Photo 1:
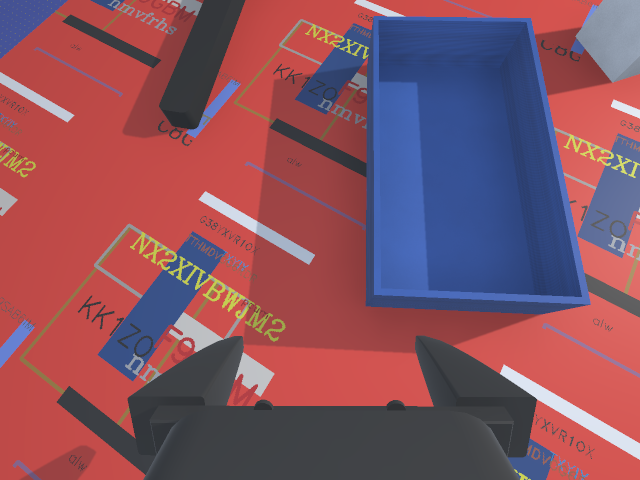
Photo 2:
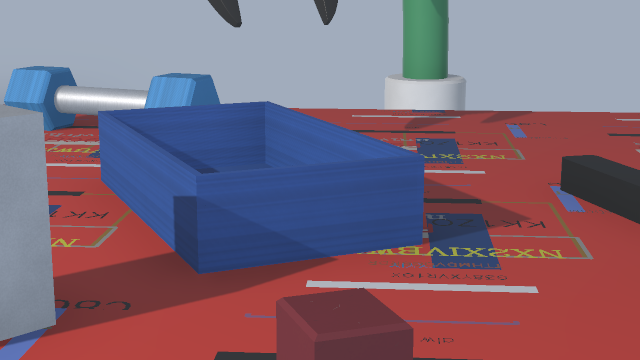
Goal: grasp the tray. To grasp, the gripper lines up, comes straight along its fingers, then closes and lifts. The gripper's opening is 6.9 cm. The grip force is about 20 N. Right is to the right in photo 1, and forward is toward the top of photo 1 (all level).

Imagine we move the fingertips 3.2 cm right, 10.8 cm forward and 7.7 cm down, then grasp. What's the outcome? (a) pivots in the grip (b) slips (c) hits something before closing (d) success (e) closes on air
d

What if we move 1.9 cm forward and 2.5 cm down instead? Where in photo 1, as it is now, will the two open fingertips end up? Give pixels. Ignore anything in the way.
[258, 303] and [399, 303]

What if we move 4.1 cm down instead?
[262, 345] and [396, 345]

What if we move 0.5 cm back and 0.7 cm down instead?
[246, 355] and [412, 355]

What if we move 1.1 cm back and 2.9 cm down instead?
[256, 368] and [402, 368]

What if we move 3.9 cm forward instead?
[249, 250] and [407, 248]

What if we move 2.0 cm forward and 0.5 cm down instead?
[249, 295] and [408, 294]

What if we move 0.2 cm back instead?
[242, 348] and [415, 348]

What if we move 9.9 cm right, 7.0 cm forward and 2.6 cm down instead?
[449, 208] and [580, 206]
